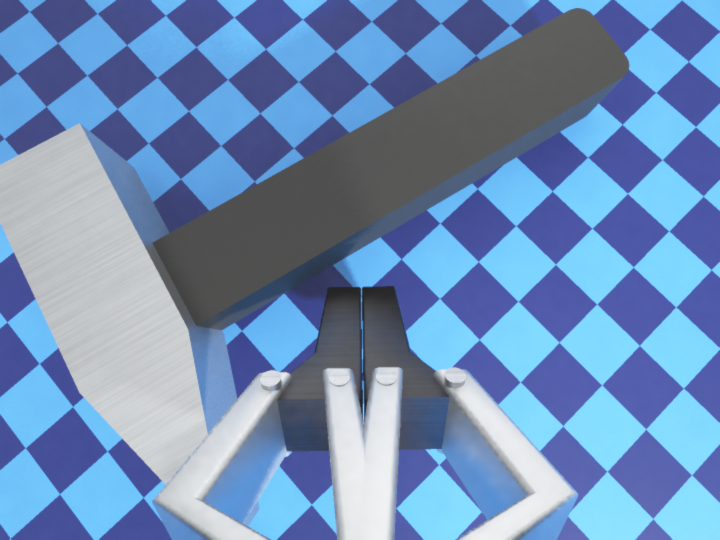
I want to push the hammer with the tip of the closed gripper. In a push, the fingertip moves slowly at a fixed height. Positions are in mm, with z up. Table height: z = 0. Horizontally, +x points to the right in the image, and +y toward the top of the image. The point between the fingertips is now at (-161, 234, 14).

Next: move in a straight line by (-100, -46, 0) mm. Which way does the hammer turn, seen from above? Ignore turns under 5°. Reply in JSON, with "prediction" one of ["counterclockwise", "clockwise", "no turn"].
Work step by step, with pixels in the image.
The push goes from (361, 311) to (11, 473).
In the image, it goes mostly left.
The center of mass is at (154, 291).
The push's line passes below the center of mass.
Pushing left, below the center of mass, turns it clockwise.
Answer: {"prediction": "clockwise"}

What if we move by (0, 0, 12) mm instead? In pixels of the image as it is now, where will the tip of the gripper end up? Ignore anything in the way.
(361, 307)

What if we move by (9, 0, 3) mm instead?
(391, 310)
